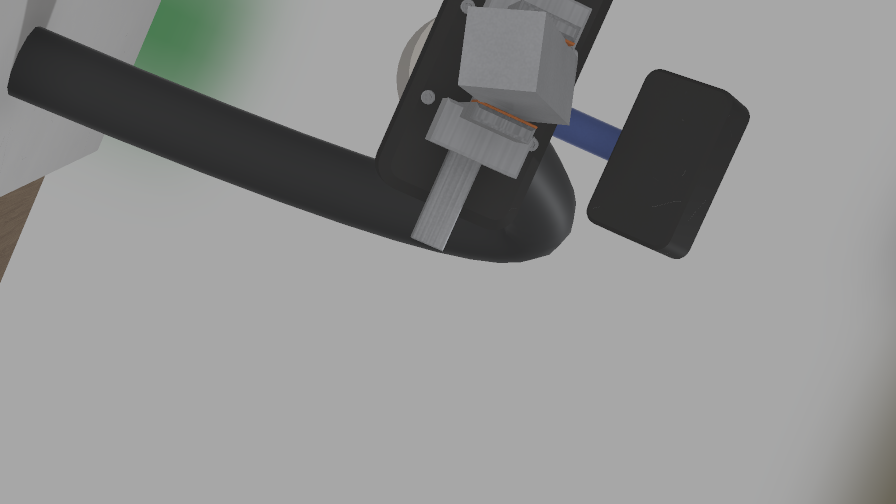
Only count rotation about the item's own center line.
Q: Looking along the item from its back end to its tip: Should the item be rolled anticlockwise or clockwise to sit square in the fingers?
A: Anticlockwise
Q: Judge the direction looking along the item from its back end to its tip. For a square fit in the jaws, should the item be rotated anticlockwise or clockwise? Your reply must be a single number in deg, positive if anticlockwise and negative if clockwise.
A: 17
